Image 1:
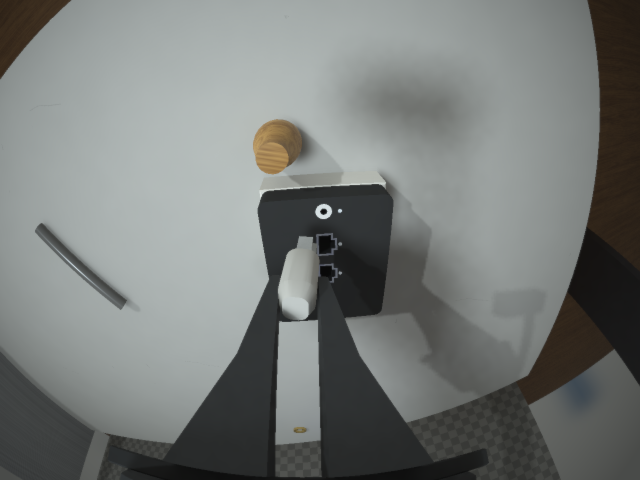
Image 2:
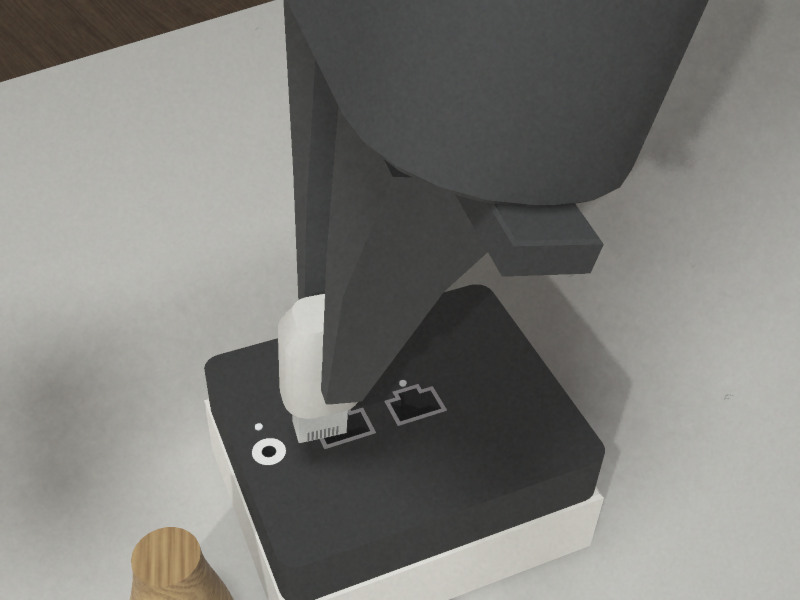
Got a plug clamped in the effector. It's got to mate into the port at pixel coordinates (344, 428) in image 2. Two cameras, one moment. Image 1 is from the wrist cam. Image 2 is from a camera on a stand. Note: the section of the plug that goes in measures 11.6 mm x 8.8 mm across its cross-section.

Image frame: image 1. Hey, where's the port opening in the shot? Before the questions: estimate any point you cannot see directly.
(325, 244)
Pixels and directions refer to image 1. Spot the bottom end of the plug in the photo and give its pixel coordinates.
(305, 246)
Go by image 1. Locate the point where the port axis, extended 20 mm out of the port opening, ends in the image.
(328, 265)
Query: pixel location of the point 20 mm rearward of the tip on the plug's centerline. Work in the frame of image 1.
(301, 271)
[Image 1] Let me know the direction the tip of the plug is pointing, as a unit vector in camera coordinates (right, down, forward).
[0.06, -0.52, 0.85]
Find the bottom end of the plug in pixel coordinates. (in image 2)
(319, 427)
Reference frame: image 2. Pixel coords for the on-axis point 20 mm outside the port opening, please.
(343, 376)
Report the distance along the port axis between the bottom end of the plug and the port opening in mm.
16.7 mm
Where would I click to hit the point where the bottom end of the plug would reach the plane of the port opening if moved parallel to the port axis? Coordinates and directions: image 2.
(321, 470)
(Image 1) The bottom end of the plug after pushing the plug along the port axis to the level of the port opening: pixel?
(305, 230)
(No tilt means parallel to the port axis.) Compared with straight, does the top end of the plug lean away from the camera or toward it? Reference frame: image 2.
toward
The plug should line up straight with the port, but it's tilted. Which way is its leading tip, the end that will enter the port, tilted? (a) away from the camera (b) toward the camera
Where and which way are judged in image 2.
a
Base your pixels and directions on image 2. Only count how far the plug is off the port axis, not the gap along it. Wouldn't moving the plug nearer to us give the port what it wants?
No
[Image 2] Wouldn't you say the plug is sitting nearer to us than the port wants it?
Yes
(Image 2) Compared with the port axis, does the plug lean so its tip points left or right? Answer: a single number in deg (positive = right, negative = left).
-2
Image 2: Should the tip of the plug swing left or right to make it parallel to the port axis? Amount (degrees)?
right, 2°
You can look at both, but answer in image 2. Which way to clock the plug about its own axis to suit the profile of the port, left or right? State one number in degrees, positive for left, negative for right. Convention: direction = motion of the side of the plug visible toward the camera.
-6
